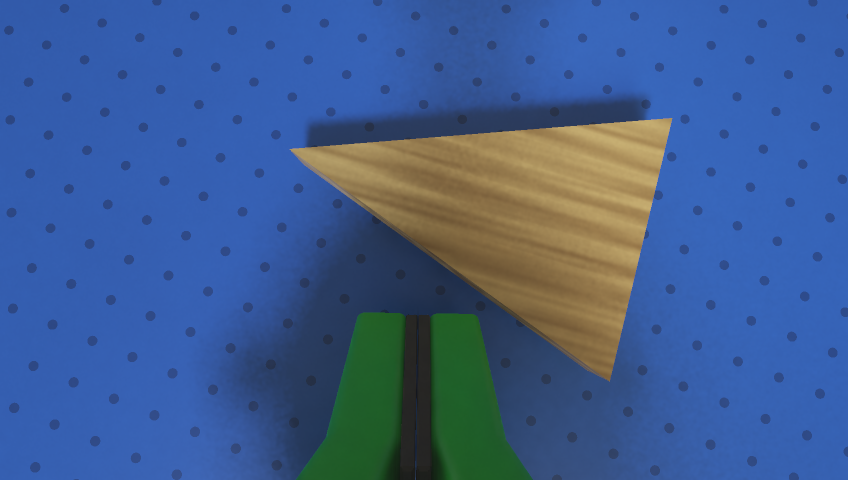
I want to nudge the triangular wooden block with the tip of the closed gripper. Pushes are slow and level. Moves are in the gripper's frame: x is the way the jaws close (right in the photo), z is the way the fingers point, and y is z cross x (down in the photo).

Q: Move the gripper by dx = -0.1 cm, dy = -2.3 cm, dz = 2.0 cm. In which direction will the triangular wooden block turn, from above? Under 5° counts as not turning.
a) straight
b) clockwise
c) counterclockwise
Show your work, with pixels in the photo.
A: The push goes from (417, 352) to (414, 197).
In the photo, it goes mostly up.
The center of mass is at (517, 218).
The push's line passes left of the center of mass.
Pushing up, left of the center of mass, turns it clockwise.
Answer: b

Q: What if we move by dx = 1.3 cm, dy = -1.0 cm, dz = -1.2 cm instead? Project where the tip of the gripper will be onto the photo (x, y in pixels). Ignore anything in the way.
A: (499, 370)

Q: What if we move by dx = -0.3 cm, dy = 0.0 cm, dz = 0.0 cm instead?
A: (401, 350)
